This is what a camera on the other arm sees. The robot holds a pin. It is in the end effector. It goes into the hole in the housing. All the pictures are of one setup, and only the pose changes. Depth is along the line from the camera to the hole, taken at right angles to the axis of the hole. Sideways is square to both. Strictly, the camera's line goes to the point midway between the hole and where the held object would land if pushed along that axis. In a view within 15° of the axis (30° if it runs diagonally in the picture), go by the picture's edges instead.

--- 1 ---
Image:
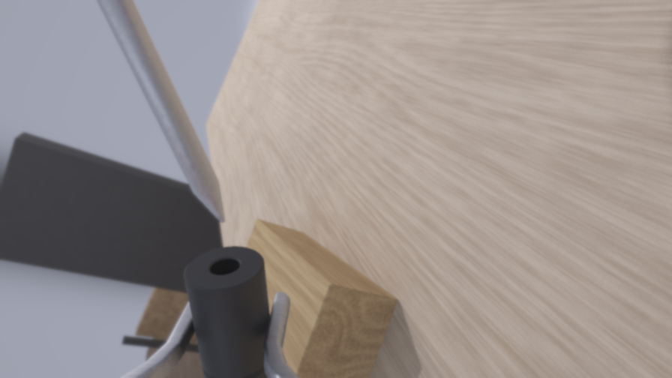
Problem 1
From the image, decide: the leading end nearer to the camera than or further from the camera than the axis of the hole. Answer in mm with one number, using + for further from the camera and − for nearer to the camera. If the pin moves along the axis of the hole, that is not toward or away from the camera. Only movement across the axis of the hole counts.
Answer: 1

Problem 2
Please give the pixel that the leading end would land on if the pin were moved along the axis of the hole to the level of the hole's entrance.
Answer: (229, 261)

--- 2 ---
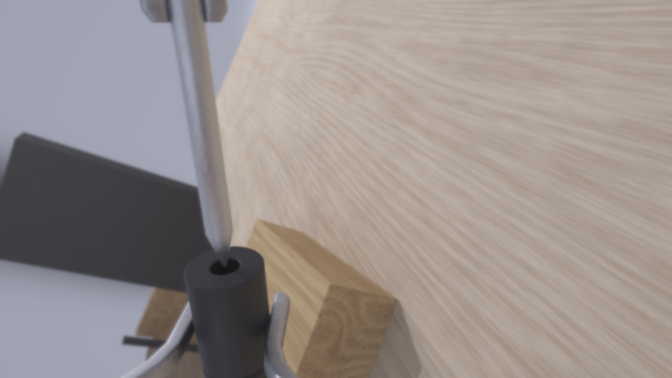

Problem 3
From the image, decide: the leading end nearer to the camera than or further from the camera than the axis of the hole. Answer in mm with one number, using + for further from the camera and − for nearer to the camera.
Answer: 0

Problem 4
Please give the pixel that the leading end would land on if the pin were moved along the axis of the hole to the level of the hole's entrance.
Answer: (224, 265)

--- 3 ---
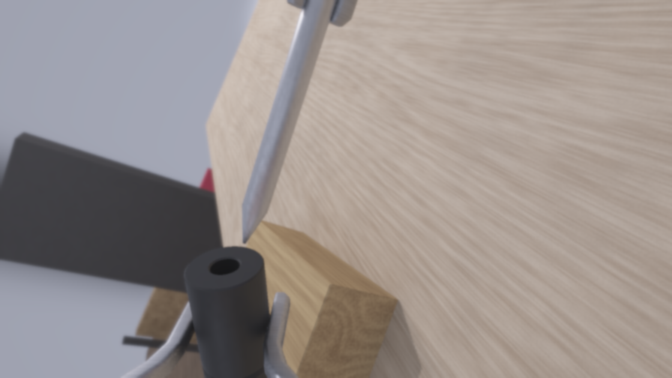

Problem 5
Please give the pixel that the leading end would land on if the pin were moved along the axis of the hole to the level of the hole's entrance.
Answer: (246, 261)

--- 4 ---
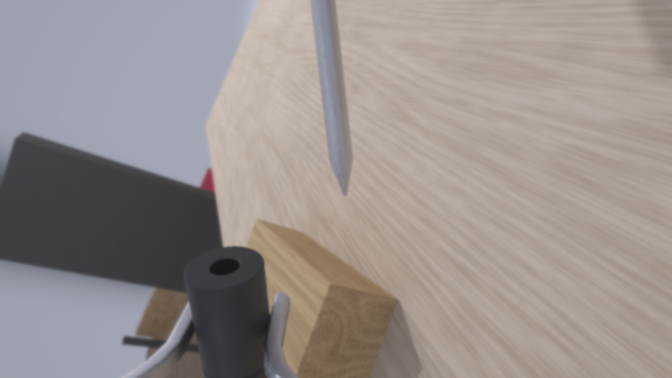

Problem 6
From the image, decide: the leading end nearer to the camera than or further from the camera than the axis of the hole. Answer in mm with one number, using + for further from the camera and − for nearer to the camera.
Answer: 8

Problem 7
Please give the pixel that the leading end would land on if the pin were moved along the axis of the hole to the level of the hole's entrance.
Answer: (345, 237)

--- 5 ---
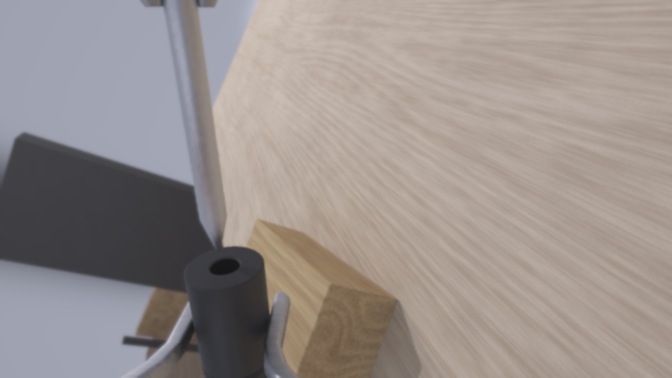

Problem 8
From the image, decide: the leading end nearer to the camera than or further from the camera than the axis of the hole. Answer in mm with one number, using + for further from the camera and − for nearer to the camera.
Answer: 2

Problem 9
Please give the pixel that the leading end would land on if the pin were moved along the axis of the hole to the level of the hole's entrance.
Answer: (220, 261)

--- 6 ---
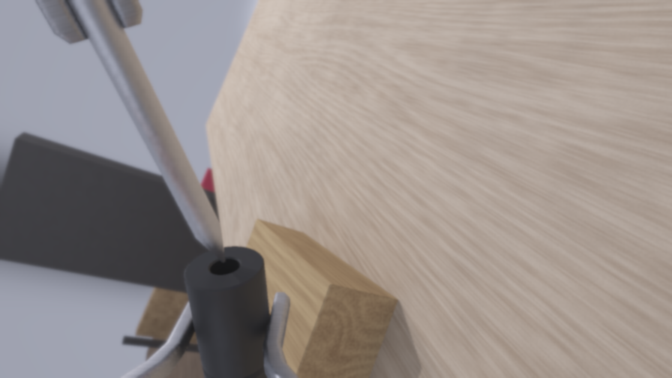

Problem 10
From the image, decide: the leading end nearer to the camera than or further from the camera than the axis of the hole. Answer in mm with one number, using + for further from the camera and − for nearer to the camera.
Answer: 2

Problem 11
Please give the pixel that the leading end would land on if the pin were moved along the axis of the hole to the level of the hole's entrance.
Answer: (223, 262)

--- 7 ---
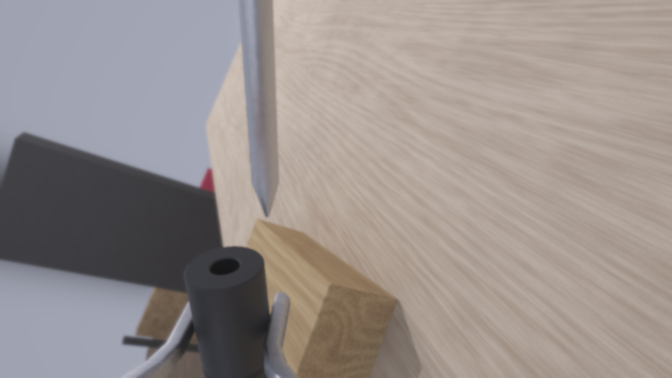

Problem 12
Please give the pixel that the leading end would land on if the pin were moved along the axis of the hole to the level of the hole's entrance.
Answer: (271, 258)

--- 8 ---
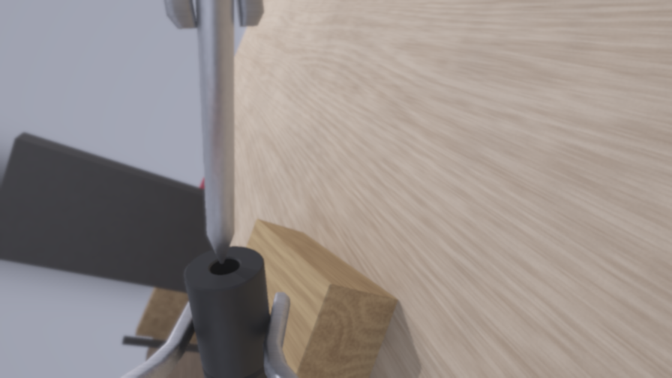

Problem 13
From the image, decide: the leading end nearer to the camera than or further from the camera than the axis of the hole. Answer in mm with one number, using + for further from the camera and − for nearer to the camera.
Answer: 1

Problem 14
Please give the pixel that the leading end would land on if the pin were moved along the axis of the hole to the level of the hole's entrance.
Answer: (221, 263)
